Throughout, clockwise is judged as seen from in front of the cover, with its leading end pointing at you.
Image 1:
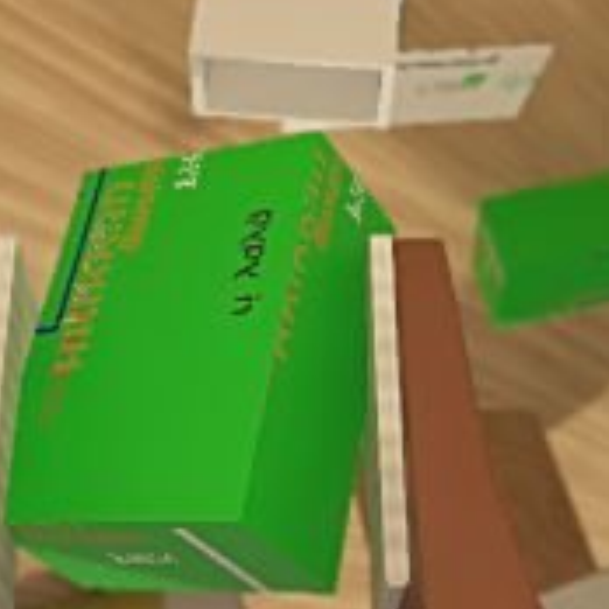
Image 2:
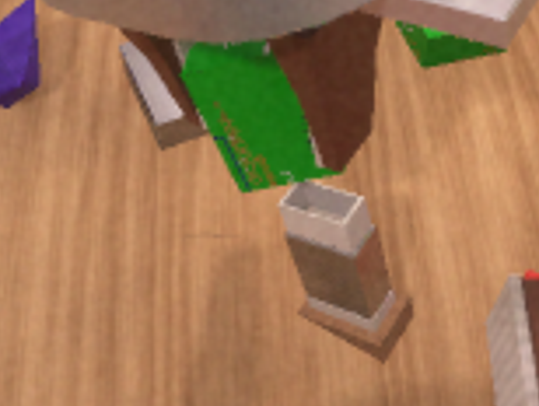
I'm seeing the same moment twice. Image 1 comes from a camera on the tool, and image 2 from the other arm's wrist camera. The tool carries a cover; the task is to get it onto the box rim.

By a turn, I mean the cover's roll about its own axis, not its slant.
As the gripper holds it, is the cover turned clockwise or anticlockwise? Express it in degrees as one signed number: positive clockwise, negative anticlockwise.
29
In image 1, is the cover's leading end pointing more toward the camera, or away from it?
Away
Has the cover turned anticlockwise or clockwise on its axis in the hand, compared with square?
Clockwise
